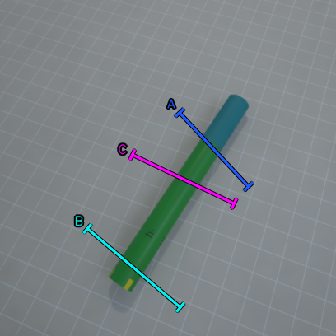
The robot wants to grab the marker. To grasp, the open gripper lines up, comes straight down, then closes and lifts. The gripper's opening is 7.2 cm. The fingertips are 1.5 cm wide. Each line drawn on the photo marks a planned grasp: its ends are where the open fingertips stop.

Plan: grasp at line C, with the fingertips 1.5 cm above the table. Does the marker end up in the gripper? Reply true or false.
false
